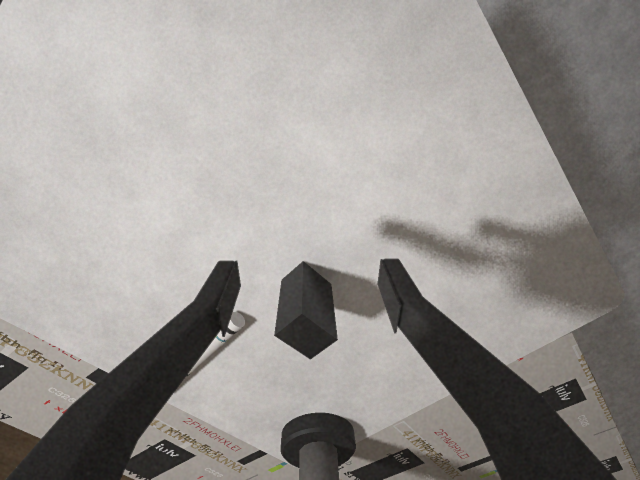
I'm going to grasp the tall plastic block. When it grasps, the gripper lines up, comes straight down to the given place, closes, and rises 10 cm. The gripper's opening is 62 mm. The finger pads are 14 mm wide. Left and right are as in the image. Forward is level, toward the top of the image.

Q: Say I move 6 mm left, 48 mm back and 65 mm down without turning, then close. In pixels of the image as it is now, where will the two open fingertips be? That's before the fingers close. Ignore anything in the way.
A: (258, 276) and (345, 275)

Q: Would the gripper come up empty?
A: Yes

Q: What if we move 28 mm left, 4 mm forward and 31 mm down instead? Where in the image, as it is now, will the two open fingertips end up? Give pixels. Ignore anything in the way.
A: (195, 233) and (314, 232)

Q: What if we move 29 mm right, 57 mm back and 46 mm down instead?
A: (307, 303) and (399, 302)
